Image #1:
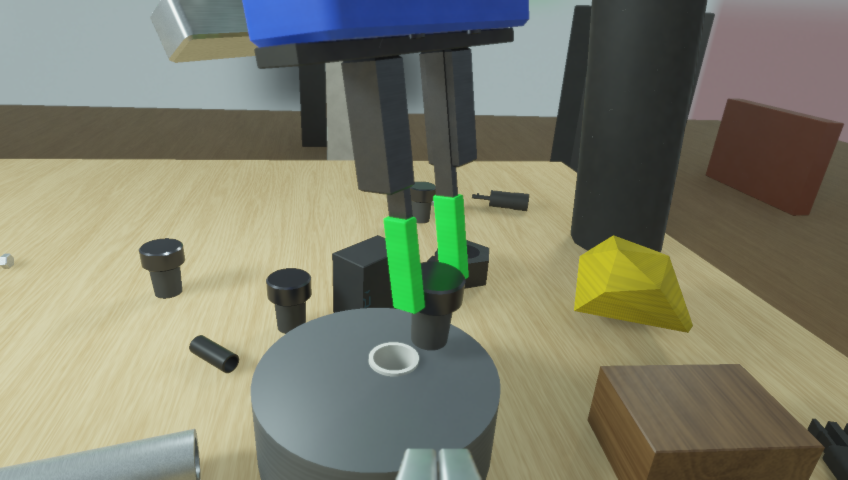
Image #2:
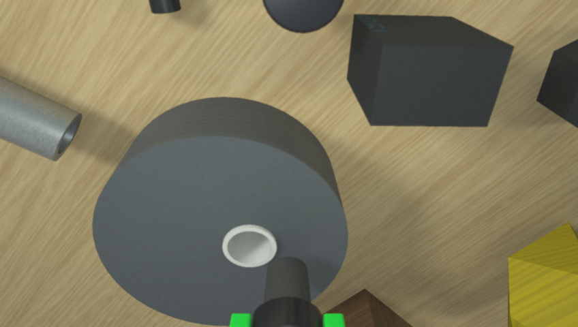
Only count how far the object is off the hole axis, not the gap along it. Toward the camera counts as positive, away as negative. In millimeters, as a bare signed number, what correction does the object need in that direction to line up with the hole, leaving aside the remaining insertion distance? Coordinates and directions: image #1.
7.8
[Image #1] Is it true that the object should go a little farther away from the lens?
No
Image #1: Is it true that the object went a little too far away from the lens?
Yes
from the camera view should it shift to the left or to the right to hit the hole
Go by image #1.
to the left
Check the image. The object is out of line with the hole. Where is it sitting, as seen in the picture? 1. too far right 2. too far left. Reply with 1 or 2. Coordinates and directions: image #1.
1
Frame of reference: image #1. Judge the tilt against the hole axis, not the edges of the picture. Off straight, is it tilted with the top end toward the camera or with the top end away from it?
Top toward
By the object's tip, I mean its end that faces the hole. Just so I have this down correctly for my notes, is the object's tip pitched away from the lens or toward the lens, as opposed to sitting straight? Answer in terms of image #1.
Away
